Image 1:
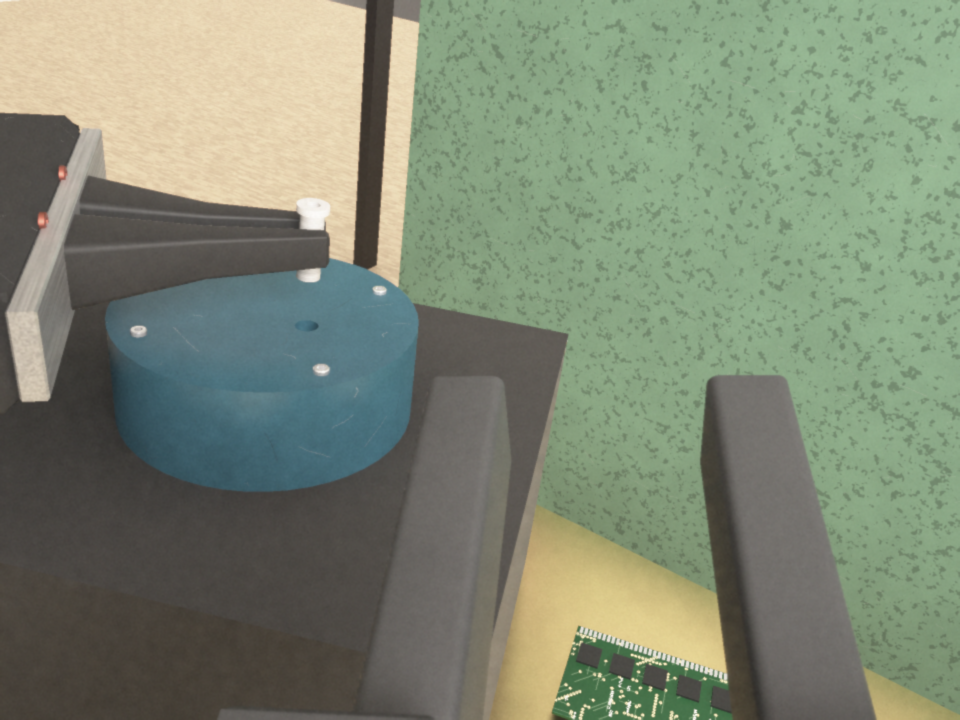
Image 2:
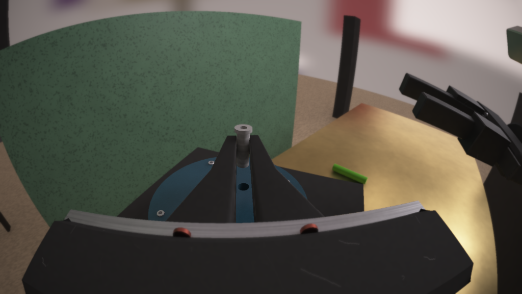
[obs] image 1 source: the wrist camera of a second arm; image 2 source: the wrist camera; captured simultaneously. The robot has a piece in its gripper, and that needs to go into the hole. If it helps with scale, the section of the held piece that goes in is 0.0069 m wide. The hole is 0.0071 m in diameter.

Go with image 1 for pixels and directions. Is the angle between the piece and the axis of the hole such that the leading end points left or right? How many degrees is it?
Left, 3°
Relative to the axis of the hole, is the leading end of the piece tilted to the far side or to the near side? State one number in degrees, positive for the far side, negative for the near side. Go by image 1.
2
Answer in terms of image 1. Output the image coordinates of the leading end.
[308, 276]
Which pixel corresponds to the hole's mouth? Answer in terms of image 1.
[306, 325]
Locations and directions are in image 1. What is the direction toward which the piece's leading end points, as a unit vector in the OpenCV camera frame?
[-0.17, 0.84, 0.51]
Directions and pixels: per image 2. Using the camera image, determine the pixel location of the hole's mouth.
[243, 186]
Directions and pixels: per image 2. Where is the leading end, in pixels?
[242, 164]
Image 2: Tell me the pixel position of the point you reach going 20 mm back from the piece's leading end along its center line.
[243, 132]
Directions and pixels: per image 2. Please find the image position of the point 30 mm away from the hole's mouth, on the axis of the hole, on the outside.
[242, 143]
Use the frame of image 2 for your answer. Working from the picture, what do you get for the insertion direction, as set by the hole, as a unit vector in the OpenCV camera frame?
[-0.03, 0.87, 0.49]
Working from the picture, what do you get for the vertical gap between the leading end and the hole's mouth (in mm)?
16.4 mm
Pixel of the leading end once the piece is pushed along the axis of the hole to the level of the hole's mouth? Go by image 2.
[243, 186]
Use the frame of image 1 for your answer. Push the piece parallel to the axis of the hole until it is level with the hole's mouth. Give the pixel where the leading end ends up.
[306, 325]
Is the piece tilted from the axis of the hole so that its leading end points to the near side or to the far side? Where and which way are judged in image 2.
Near side
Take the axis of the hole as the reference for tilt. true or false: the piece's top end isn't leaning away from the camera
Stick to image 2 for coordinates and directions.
false
